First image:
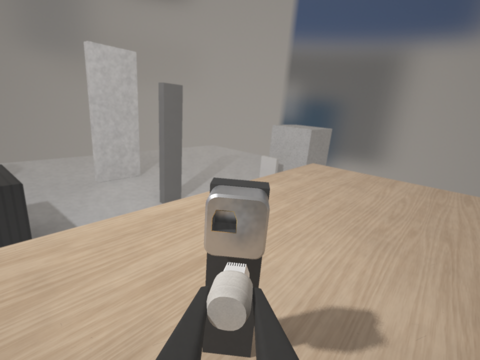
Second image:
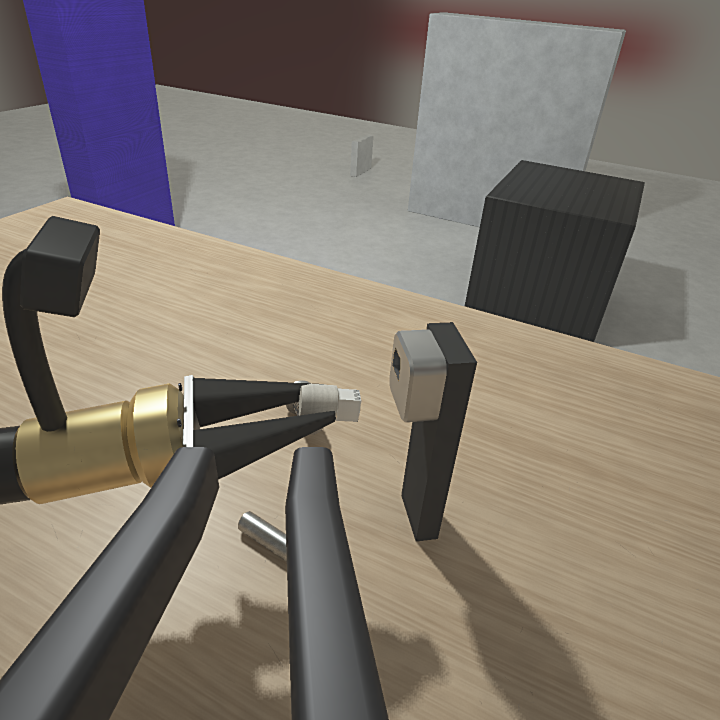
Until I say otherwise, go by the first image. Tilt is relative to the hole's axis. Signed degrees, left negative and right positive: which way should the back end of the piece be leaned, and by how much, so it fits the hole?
+4.6°
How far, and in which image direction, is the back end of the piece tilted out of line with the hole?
4.6° to the left
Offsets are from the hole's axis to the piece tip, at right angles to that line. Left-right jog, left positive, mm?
13 mm
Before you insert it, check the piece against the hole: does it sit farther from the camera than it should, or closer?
Farther
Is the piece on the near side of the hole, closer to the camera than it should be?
No
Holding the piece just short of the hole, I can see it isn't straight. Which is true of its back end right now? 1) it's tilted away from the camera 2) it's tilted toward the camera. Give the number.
2
